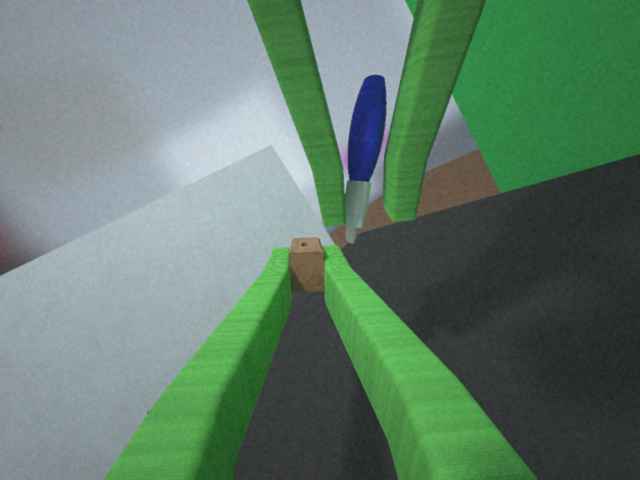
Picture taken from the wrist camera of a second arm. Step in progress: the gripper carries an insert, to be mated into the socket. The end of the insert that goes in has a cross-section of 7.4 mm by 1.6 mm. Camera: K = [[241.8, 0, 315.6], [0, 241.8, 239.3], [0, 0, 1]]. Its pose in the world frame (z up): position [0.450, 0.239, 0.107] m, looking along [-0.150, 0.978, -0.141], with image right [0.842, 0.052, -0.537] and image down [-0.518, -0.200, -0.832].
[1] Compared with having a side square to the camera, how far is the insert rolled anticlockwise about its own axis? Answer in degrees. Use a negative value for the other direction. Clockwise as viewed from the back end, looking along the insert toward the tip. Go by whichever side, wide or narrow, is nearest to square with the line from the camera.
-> 28.1

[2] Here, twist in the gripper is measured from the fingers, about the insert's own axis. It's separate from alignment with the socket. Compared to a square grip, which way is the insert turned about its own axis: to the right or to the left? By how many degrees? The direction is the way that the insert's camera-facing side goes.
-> Right, 23.8 deg

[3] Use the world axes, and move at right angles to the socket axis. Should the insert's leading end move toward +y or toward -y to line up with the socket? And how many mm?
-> +y, 8.6 mm

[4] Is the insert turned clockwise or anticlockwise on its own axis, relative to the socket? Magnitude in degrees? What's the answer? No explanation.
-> Anticlockwise, 15.9 deg

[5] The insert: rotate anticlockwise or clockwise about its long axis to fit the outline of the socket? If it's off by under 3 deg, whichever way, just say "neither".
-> Clockwise

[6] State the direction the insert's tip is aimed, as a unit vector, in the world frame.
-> [-0.63, -0.03, -0.77]

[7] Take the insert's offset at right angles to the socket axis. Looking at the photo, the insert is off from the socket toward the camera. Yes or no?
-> Yes

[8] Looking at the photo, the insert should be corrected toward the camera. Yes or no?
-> No

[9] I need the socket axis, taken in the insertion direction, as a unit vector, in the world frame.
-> [-0.51, 0.00, -0.86]

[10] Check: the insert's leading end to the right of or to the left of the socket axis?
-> Right

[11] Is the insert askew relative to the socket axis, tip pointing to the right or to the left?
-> Left
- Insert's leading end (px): (349, 242)
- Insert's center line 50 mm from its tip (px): (370, 103)
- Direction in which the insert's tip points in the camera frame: [-0.12, 0.98, 0.18]
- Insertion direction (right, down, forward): [0.03, 0.98, 0.20]
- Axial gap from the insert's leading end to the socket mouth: 2.4 mm
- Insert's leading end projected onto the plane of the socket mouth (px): (349, 248)
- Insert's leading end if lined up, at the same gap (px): (304, 238)
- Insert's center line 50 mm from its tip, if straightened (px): (349, 101)
